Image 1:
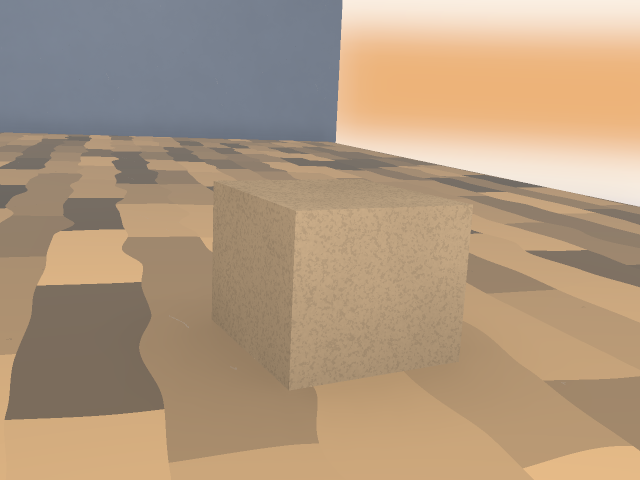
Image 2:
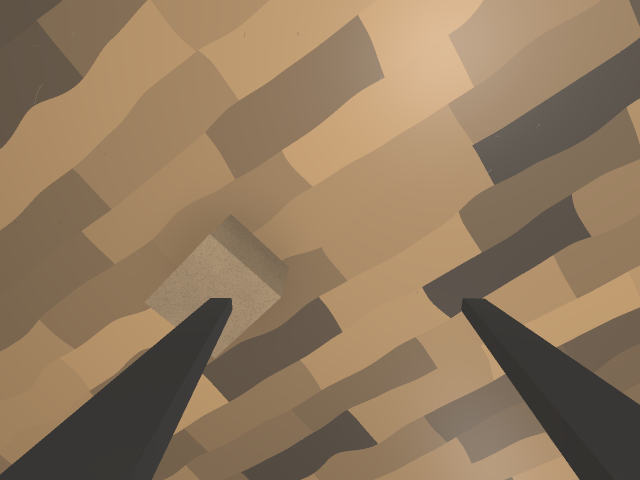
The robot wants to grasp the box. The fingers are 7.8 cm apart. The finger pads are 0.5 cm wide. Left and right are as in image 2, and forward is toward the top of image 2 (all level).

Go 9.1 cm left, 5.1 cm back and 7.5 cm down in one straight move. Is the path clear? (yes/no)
yes
